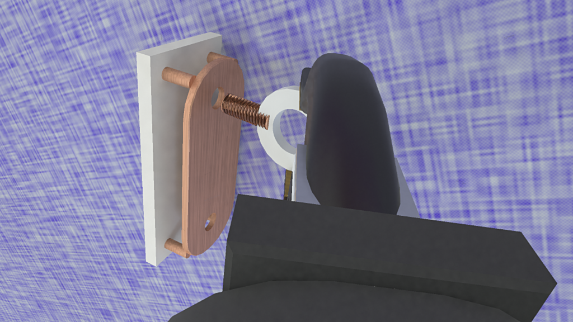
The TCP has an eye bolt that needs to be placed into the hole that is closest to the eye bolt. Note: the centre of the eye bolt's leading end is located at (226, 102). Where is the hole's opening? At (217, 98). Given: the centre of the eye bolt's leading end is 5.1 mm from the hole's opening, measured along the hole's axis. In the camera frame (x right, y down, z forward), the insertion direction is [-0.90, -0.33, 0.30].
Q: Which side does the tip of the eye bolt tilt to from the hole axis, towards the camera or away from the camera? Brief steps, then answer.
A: If it were straight, the eye bolt would be seen about 62° from end-on
It's seen about 57° from end-on
Its back end leans 62 - 57 = 5° towards the camera, so its tip points away from the camera
=> away
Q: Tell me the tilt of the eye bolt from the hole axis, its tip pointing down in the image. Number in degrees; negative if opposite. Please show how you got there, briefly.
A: Tip at (226, 102)
30 mm back along its center line: (295, 129)
If it were straight, that would be at (299, 126)
The difference has a component of 3.8 px down in the image
At about 2.88 px/mm, that's 3.8 / 2.88 = 1.3 mm
Its back end leans asin(1.3 / 30) = 2° that way, so its tip points up in the image
=> -2
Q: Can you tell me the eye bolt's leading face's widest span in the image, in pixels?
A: 20
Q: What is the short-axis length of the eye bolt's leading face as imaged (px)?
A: 11
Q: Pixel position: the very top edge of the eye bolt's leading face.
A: (230, 93)
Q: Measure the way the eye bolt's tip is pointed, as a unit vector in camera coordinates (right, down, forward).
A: [-0.85, -0.36, 0.39]
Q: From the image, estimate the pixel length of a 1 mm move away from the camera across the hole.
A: 1.3
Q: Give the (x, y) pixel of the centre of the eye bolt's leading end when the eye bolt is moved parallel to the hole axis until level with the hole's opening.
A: (215, 99)
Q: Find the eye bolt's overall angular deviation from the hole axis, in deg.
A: 6
